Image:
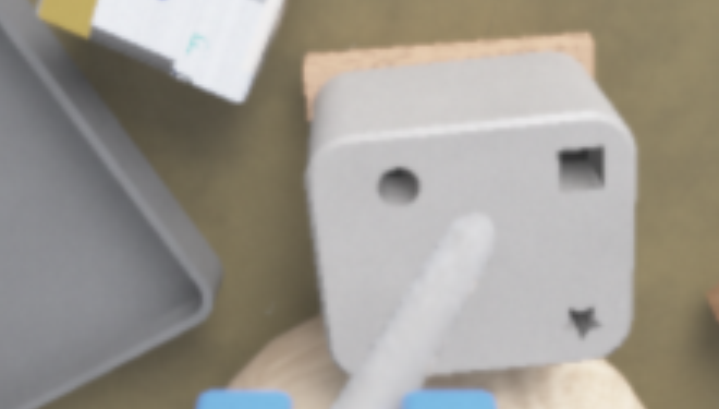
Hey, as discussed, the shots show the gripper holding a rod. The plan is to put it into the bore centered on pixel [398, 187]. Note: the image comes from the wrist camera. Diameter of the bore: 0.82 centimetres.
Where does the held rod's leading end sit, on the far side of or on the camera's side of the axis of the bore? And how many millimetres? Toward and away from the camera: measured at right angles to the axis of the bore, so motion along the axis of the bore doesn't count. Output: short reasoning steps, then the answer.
Leading end at [478, 227], bore at [398, 187]
Gap along the axis ≈ 34.4 mm
Pushed straight in, it lands at [456, 149]
Its miss has a component of 25.7 px towards the camera
Scale that way ≈ 4.94 px/mm
Offset = 25.7 / 4.94 = 5.2 mm
Answer: camera's side, 5.2 mm
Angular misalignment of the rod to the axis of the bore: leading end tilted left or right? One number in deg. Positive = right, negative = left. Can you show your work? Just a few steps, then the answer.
Leading end at [478, 227]
30 mm back along its center line: [423, 320]
If it were straight, that would be at [504, 325]
The difference has a component of 78.9 px left
At about 7.66 px/mm, that's 78.9 / 7.66 = 10.3 mm
Its rear end leans asin(10.3 / 30) = 20° that way, so its leading end points right
Answer: 20
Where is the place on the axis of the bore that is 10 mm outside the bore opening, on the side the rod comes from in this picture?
[401, 208]
